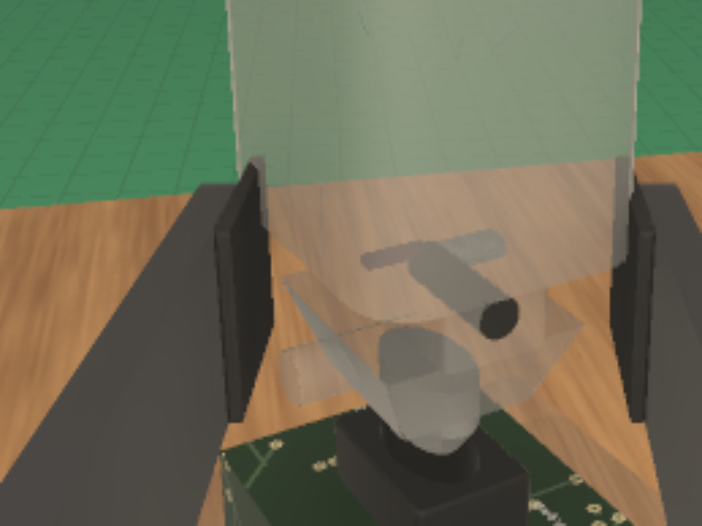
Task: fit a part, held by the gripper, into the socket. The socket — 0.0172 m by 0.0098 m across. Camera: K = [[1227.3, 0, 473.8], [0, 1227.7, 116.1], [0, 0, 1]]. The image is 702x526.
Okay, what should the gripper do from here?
It's lined up and straight, so guide it straight in.

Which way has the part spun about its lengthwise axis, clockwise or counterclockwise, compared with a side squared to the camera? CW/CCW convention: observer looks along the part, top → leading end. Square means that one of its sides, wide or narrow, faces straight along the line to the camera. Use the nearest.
counterclockwise

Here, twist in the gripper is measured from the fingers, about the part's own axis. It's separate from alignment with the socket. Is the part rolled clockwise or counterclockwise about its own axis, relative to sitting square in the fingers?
counterclockwise

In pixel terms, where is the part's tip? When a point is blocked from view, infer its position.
[428, 431]

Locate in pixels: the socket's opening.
[428, 443]

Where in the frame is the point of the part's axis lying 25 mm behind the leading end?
[426, 238]

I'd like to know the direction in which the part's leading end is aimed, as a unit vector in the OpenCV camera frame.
[0.00, 0.94, 0.33]

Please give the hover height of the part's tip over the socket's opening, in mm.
1.8

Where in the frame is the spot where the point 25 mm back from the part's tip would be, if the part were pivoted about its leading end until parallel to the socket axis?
[426, 238]

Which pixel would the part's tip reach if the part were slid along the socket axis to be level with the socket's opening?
[428, 444]
